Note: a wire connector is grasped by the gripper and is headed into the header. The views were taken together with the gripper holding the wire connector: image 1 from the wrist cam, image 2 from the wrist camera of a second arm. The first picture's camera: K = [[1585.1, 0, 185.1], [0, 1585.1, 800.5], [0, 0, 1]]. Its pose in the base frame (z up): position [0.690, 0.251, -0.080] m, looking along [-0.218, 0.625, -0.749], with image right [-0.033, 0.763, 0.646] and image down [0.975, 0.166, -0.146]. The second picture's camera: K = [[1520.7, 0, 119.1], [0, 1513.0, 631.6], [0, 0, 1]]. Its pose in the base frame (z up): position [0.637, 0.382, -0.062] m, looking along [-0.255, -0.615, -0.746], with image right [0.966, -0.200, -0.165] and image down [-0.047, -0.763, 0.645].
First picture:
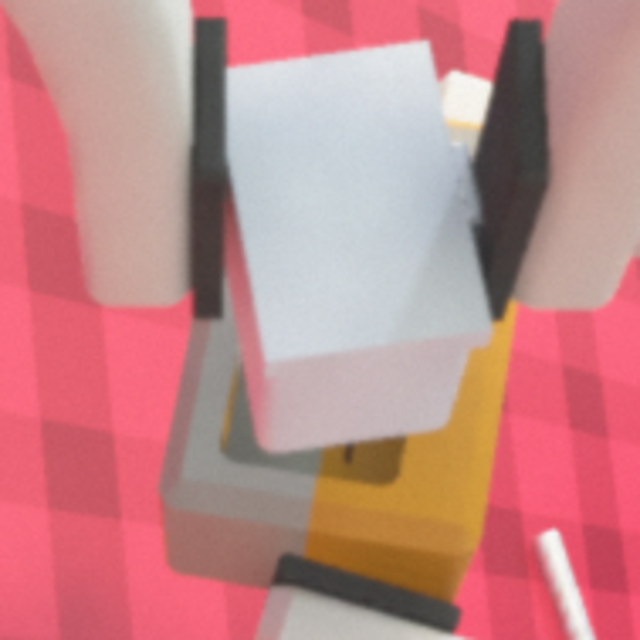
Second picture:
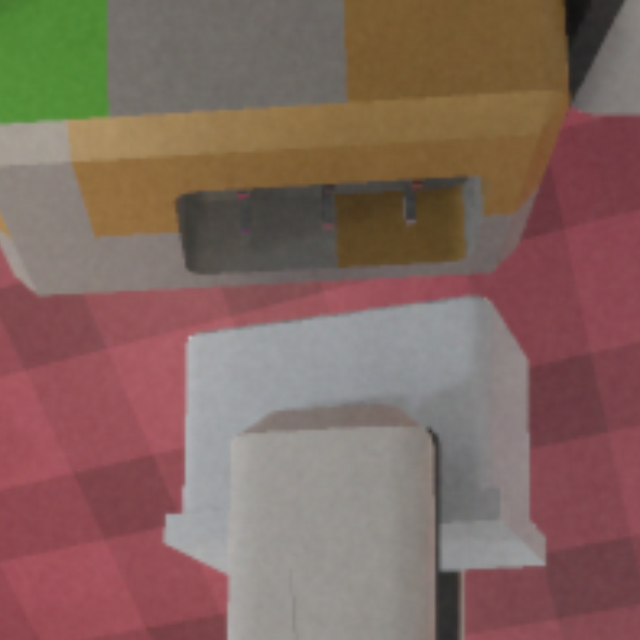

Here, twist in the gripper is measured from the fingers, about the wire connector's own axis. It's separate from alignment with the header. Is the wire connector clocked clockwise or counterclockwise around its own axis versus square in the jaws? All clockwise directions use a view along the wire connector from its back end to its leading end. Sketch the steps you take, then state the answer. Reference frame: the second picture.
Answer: Across its leading end, its midline runs from (220, 364) to (510, 328)
Square in the fingers, that would run from (213, 357) to (513, 337)
So it's rolled about 10° counterclockwise
So: counterclockwise

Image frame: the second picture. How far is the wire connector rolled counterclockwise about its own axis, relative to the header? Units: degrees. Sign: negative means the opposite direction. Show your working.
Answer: Across its leading end, its midline runs from (220, 364) to (510, 328)
Matched to the header, that would run from (209, 349) to (512, 346)
So it's rolled about 19° counterclockwise
So: 19

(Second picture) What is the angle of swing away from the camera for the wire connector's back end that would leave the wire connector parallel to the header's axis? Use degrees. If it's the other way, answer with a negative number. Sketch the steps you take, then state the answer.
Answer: Leading end at (359, 347)
10 mm back along its center line: (358, 485)
If it were straight, that would be at (364, 485)
The difference has a component of 0.2 px closer to the camera
At about 3.47 px/mm, that's 0.2 / 3.47 = 0.1 mm
Its back end leans asin(0.1 / 10) = 1° that way, so its leading end points farther from the camera
So: 1

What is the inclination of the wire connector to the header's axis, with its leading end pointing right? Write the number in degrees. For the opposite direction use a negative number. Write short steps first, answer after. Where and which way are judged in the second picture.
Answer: Leading end at (359, 347)
10 mm back along its center line: (358, 485)
If it were straight, that would be at (364, 485)
The difference has a component of 5.4 px left
At about 14.64 px/mm, that's 5.4 / 14.64 = 0.4 mm
Its back end leans asin(0.4 / 10) = 2° that way, so its leading end points right
So: 2

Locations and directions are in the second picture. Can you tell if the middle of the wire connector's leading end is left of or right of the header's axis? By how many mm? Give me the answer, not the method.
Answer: right, 1.8 mm

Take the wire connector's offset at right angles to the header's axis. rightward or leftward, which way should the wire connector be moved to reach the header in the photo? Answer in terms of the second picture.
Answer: leftward

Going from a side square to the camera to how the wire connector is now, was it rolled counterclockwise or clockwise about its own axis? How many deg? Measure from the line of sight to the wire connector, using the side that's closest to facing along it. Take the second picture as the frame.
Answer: counterclockwise, 17 degrees

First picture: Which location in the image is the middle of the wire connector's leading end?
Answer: (331, 318)

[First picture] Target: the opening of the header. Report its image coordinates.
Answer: (328, 355)

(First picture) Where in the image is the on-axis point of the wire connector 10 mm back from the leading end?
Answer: (342, 240)

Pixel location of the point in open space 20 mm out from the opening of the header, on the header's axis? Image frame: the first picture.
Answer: (347, 212)

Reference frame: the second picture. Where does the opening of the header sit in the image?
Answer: (329, 229)

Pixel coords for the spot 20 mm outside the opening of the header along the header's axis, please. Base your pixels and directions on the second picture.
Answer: (337, 501)

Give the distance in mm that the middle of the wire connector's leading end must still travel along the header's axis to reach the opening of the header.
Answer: 8.9 mm

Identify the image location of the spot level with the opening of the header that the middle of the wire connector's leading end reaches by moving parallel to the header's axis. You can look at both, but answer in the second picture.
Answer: (355, 227)

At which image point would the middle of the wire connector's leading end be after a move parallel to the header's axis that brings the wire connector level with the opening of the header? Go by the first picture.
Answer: (324, 375)
